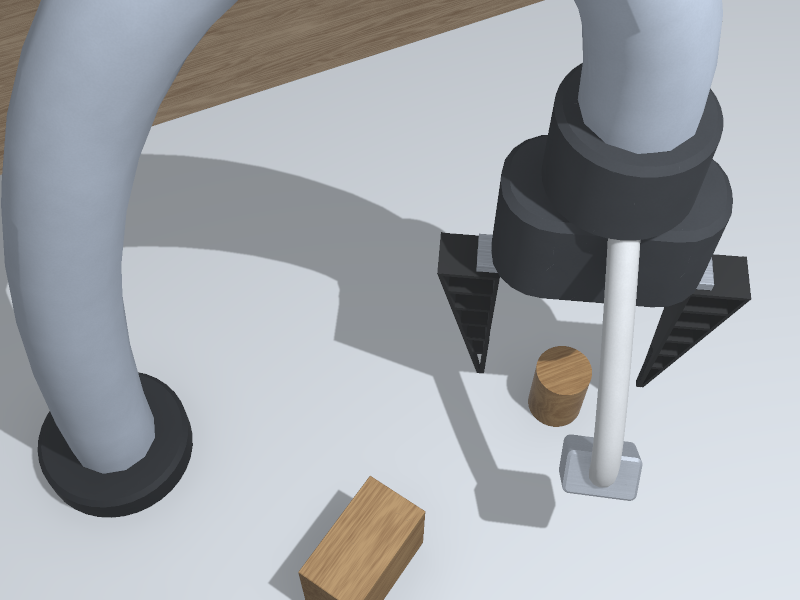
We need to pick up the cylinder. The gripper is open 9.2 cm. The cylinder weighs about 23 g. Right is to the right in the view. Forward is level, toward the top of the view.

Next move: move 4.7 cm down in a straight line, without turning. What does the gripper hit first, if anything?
The table
